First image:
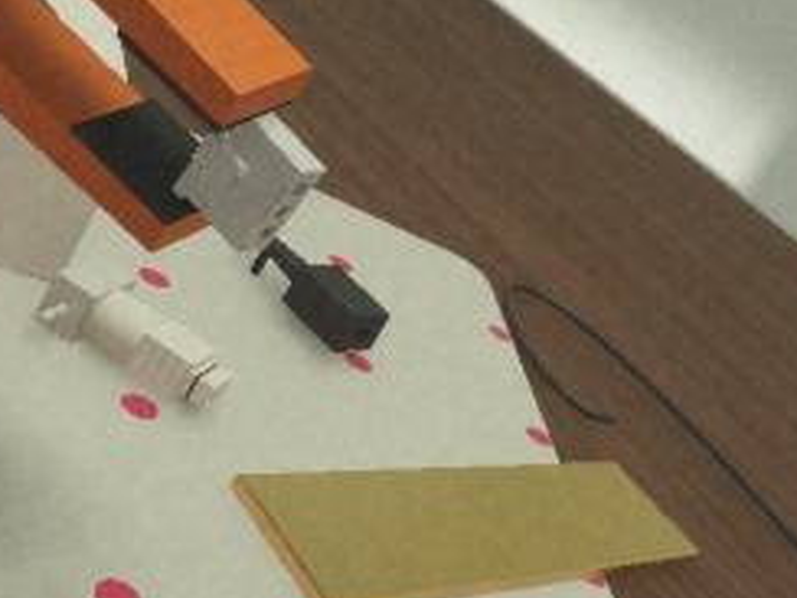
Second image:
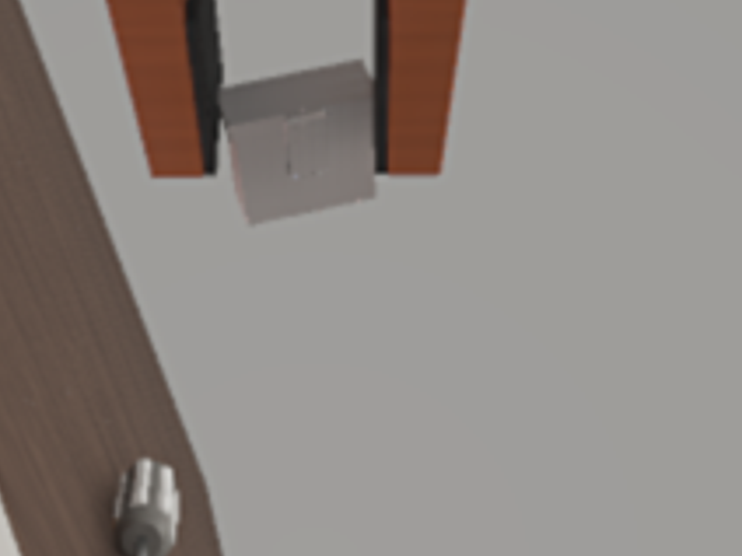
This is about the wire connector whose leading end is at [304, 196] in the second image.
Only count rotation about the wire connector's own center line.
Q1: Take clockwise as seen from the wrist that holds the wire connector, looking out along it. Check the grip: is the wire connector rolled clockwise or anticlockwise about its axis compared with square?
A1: Anticlockwise

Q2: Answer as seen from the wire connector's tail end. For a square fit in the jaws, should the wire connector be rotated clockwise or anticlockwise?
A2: Clockwise

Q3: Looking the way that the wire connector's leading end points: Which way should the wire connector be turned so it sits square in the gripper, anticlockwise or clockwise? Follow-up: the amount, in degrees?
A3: Clockwise, 15 deg
